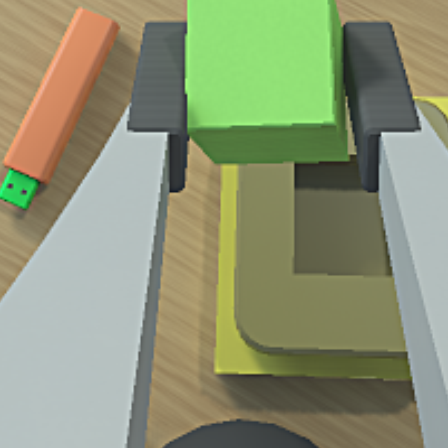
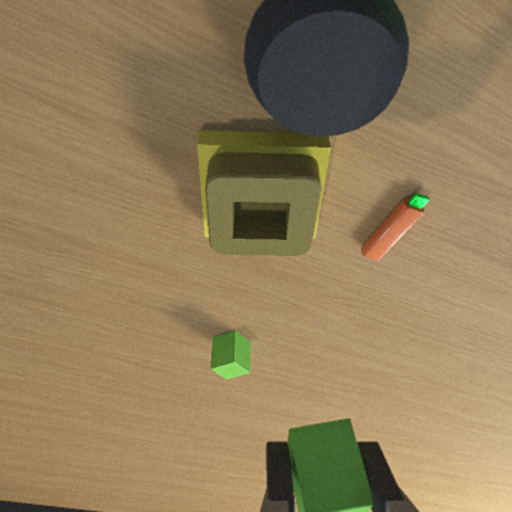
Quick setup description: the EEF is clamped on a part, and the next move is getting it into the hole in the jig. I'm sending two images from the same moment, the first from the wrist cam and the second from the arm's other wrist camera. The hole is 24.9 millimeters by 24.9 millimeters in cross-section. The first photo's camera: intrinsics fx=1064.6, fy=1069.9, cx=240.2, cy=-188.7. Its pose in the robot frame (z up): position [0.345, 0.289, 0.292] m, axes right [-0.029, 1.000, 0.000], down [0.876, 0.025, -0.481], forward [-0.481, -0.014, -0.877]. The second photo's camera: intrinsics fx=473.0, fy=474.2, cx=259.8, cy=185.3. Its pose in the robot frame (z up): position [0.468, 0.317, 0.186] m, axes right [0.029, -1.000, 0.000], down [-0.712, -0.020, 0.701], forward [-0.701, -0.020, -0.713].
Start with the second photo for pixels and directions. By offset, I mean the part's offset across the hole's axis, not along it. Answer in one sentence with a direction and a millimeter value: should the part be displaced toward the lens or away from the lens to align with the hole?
It should be displaced 5.1 mm toward the lens.

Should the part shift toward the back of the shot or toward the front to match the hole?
Toward the front

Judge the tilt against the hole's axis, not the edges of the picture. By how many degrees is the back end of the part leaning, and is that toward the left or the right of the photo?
9°, toward the right.

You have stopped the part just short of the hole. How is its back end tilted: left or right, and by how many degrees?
Right, 9°

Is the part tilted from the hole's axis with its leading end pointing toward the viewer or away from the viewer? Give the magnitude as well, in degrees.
toward, 1 degree

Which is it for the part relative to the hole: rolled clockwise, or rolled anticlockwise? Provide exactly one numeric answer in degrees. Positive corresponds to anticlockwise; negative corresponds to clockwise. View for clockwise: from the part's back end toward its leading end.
2

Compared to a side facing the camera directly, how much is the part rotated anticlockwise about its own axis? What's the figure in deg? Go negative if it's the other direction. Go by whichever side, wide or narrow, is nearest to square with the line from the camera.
-9
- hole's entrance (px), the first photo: [350, 213]
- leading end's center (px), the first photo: [280, 96]
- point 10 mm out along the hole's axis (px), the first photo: [355, 206]
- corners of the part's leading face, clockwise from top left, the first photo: [217, 35], [342, 29], [348, 161], [215, 165]
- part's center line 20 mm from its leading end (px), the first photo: [261, 58]
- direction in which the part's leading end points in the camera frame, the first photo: [0.16, 0.48, 0.86]
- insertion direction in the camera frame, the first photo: [0.00, 0.48, 0.88]
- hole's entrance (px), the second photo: [260, 221]
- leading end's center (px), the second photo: [317, 433]
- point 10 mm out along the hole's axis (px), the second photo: [260, 239]
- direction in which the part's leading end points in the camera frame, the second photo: [-0.16, -0.70, 0.70]
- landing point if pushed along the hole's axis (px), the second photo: [300, 227]
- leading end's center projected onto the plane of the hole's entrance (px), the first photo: [267, 193]
